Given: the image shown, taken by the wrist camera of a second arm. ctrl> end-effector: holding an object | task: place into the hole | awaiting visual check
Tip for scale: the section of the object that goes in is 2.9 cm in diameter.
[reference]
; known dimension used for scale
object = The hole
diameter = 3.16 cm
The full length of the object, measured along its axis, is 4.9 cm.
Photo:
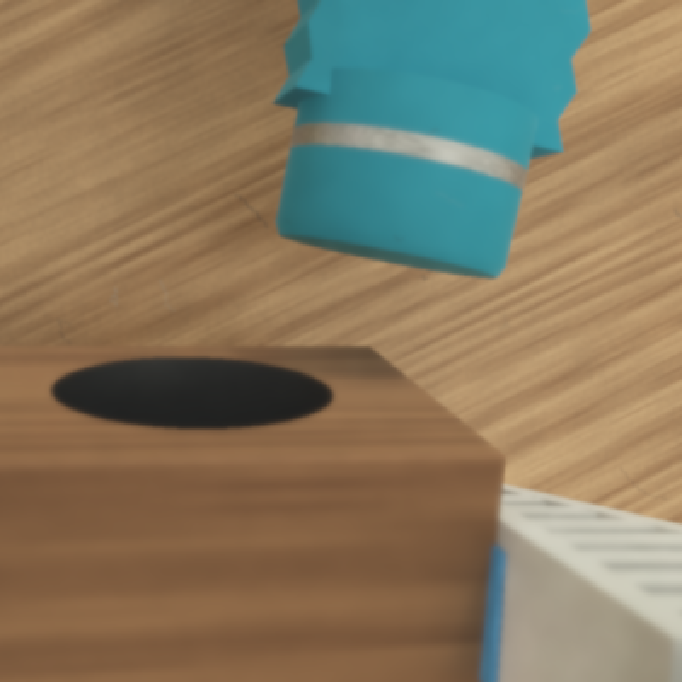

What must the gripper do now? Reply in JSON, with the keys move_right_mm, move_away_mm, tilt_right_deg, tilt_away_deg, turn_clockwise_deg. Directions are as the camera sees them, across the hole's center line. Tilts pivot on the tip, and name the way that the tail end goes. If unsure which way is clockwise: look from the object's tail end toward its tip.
{"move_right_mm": -22.1, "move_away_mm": -17.8, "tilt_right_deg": -9, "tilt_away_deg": -10, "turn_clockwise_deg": 0}

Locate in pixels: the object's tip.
(386, 256)

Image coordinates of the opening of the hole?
(193, 388)

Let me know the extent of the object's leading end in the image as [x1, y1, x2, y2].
[279, 234, 497, 278]

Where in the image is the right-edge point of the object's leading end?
(495, 278)

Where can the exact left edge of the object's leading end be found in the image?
(279, 235)

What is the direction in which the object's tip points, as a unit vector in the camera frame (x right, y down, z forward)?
[-0.20, 0.97, 0.11]

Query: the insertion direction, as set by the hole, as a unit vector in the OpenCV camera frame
[-0.04, 0.96, 0.27]

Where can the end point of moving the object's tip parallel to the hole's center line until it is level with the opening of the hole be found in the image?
(379, 361)

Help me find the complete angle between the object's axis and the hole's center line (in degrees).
13 degrees
